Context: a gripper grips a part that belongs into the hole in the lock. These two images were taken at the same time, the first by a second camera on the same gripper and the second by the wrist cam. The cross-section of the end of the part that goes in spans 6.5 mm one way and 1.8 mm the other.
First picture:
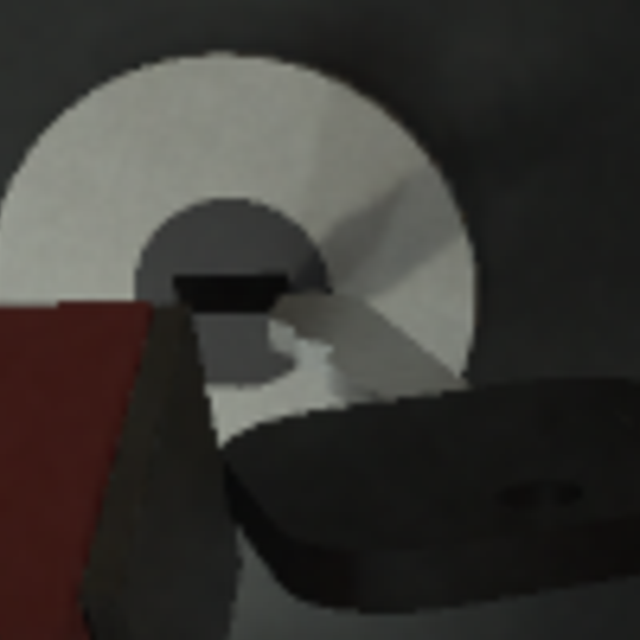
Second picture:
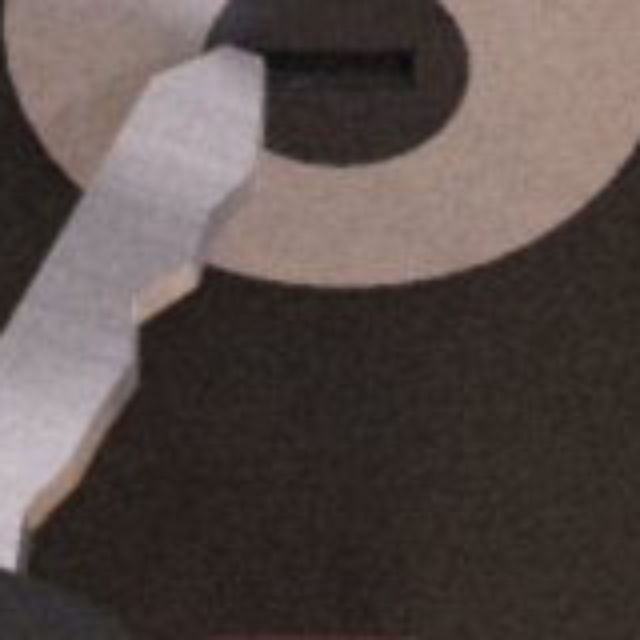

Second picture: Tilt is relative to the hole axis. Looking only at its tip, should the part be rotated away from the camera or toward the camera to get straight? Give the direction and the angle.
Away from the camera, 4°
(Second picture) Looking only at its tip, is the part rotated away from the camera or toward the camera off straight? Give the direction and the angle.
Toward the camera, 4°
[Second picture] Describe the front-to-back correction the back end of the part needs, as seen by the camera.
Leaning toward the camera
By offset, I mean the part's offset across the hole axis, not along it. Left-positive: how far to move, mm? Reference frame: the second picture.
-4.2 mm
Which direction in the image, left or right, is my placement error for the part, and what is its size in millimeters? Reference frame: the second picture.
Left, 4.2 mm
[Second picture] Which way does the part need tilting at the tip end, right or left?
Left
